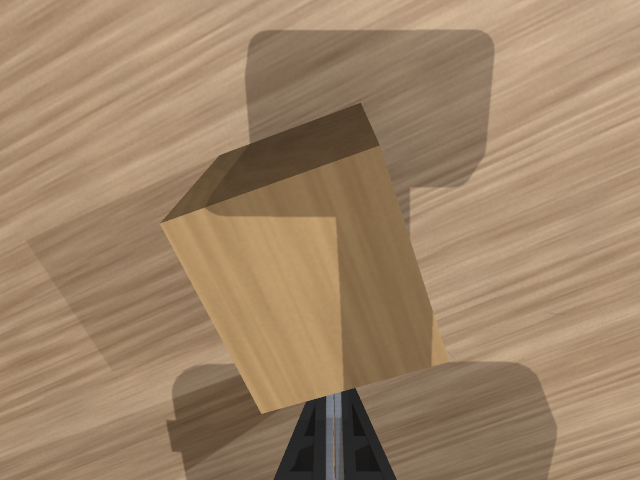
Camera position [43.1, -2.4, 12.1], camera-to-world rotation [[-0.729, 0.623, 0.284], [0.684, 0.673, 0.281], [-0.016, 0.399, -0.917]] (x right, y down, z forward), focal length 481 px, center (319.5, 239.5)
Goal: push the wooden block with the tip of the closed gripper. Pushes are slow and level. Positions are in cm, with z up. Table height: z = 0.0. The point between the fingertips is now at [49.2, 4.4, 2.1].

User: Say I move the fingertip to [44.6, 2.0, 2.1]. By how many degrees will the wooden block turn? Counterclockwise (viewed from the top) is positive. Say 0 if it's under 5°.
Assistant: 26
